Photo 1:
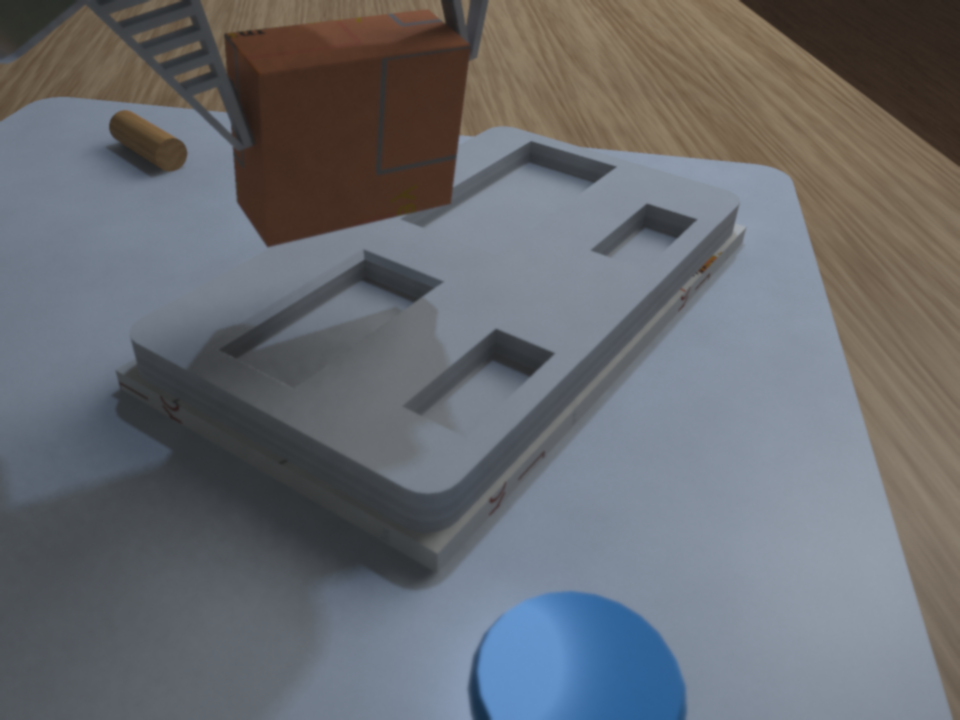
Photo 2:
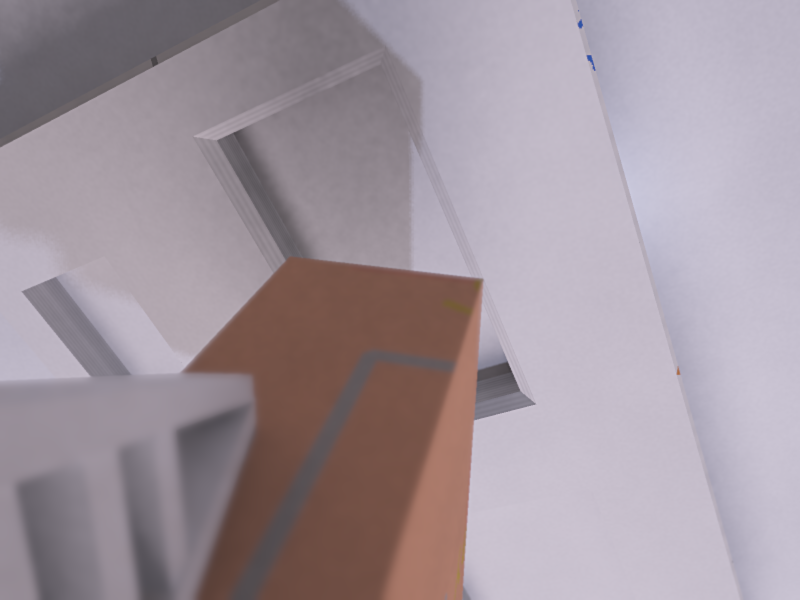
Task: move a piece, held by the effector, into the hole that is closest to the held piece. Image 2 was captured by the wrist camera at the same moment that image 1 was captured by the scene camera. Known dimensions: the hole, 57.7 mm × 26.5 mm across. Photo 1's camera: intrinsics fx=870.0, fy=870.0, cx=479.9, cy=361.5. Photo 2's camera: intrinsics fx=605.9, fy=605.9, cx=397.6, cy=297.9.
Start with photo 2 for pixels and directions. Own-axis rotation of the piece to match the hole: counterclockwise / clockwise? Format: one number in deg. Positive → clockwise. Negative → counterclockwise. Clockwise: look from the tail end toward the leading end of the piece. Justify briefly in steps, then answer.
Across its leading end, its midline runs from [312, 437] to [471, 467]
Matched to the hole, that would run from [321, 461] to [465, 441]
So it's rolled about 23° clockwise
=> -23
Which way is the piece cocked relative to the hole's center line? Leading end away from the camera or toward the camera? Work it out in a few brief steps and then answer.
Leading end at [389, 452]
10 mm back along its center line: [363, 517]
If it were straight, that would be at [377, 518]
The difference has a component of 2.8 px away from the camera
At about 6.24 px/mm, that's 2.8 / 6.24 = 0.4 mm
Its tail end leans asin(0.4 / 10) = 2° that way, so its leading end points toward the camera
=> toward
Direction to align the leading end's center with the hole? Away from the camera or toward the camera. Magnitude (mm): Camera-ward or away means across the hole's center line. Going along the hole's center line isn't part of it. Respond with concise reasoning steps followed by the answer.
Photo 2: leading end at [389, 452], hole at [379, 282]
Photo 1: leading end at [346, 204], hole at [332, 311]
Let g be the gap along the axis, d the offset away from photo 2's camera, and s the offset to the right in photo 2
s ≈ 6.5 mm
In photo 2 it looks 19.6 mm out along the axis: 0.49 g + 0.87 d - 0.06 s = 19.6
In photo 1 it looks 27.5 mm out along the axis: 0.83 g + 0.1 d + 0.55 s = 27.5
Solving: g = 28.0 mm, d = 7.2 mm
=> 7.2 mm toward
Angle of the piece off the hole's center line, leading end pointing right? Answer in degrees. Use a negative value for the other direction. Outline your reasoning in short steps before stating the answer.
Leading end at [389, 452]
10 mm back along its center line: [363, 517]
If it were straight, that would be at [377, 518]
The difference has a component of 13.5 px left
At about 9.23 px/mm, that's 13.5 / 9.23 = 1.5 mm
Its tail end leans asin(1.5 / 10) = 9° that way, so its leading end points right
=> +9
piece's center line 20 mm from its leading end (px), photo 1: [348, 135]
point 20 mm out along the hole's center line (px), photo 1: [327, 246]
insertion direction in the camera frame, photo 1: [-0.04, 0.80, 0.60]
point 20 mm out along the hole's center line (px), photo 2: [357, 356]
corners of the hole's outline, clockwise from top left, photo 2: [211, 144], [378, 67], [521, 398], [380, 435]
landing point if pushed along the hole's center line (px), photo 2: [411, 328]
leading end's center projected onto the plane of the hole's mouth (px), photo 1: [352, 294]
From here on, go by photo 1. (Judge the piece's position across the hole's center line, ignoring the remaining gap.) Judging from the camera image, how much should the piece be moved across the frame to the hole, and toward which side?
5.8 mm toward the left
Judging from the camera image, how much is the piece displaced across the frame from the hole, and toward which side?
5.8 mm toward the right
